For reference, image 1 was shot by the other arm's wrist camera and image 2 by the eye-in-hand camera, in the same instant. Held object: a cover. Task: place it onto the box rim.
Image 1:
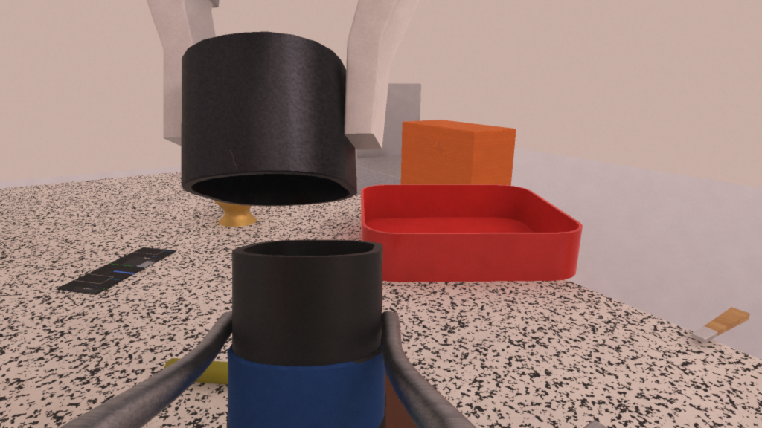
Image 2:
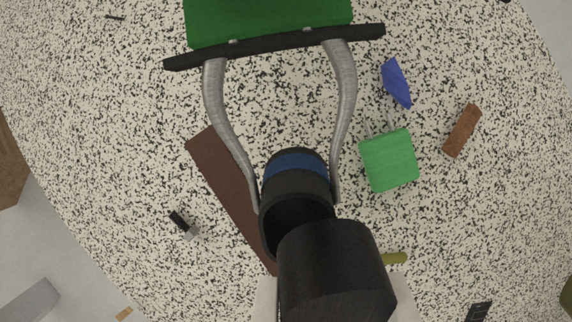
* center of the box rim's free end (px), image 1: (312, 246)
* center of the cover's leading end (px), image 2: (324, 259)
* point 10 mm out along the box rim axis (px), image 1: (313, 209)
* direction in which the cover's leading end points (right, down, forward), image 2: [-0.07, -0.53, 0.84]
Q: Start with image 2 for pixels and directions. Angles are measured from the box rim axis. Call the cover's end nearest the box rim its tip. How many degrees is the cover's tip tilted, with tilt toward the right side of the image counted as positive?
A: -4°
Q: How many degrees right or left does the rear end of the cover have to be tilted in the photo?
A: 4° left.
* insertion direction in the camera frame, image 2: [0.01, -0.41, 0.91]
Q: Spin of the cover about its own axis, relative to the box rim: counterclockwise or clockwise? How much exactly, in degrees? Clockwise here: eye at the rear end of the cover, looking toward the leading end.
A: 6° clockwise
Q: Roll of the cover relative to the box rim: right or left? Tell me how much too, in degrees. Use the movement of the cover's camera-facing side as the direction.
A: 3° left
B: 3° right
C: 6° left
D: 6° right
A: D
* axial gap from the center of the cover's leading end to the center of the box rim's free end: 14.5 mm
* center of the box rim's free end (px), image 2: (298, 233)
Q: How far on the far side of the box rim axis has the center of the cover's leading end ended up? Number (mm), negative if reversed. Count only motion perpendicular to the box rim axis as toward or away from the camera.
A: +4.4
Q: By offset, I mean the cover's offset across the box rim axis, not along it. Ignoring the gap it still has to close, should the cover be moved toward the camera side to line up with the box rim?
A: Yes
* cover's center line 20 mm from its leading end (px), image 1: (275, 122)
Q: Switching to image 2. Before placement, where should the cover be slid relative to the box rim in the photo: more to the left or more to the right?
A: It should be slid more to the left.
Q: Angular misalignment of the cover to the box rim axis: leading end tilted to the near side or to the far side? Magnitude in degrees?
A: 9° to the near side
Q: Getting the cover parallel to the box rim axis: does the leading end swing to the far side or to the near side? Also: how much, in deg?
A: 9° to the far side
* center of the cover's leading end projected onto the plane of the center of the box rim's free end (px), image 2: (321, 238)
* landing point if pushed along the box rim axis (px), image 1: (276, 244)
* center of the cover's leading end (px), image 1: (276, 192)
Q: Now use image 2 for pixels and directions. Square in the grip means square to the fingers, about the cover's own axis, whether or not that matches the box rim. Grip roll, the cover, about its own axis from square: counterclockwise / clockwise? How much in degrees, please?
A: 0°
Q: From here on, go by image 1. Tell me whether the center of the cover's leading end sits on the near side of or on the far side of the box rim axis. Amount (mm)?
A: 6.7 mm to the far side
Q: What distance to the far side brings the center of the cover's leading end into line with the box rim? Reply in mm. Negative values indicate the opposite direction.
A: -6.7
